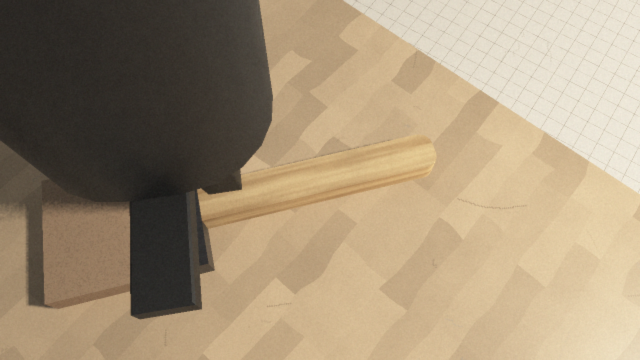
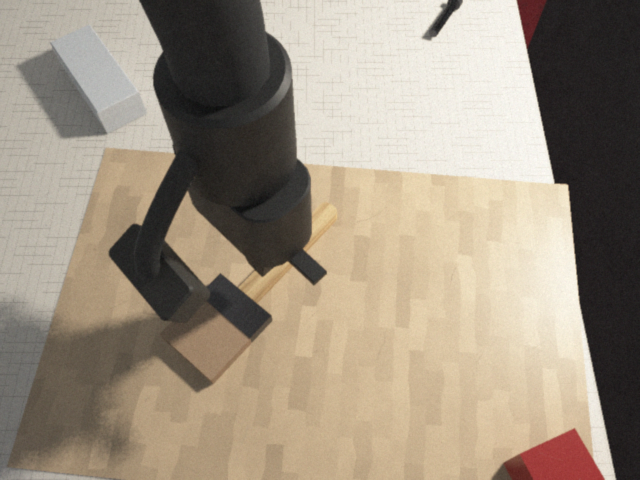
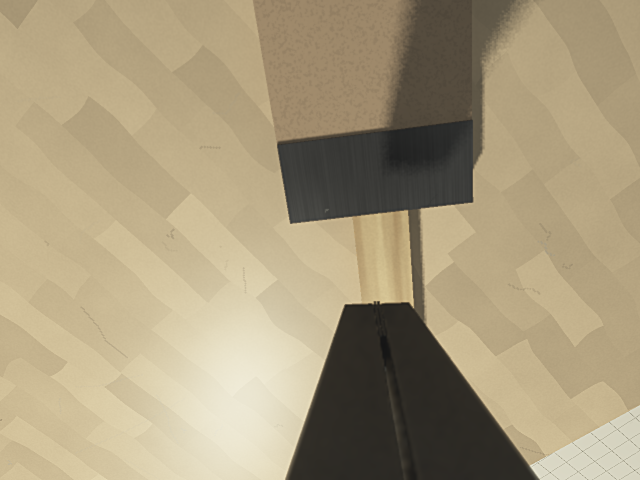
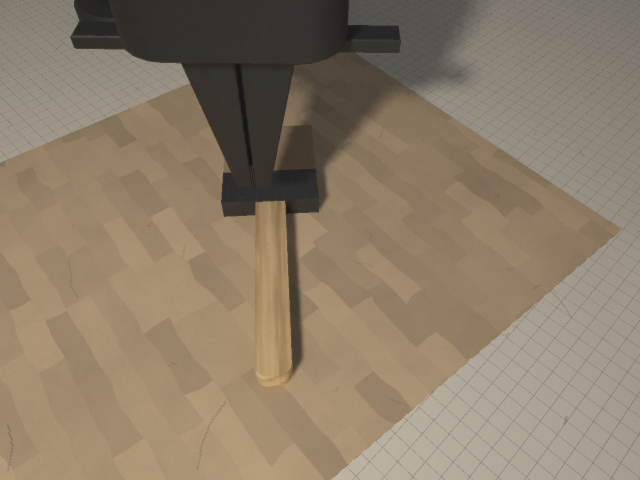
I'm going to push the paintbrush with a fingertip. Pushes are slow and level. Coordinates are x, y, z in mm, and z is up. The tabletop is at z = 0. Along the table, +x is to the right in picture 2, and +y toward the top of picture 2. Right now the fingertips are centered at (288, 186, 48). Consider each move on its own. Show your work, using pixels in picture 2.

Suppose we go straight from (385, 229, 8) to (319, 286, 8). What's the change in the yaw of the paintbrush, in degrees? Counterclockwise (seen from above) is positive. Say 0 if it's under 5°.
Center of mass: (244, 298)
Path: (377, 240) to (303, 186)
Looking along the push, its line passes 116 mm right of the center of mass.
Pushing on the right turns it counterclockwise.
Answer: 19

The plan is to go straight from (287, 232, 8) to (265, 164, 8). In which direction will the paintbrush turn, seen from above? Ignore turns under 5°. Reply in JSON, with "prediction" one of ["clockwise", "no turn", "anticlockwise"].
Center of mass: (244, 298)
Path: (266, 237) to (236, 310)
Looking along the push, its line passes 2 mm right of the center of mass.
That leaves almost no lever to turn it.
Answer: {"prediction": "no turn"}
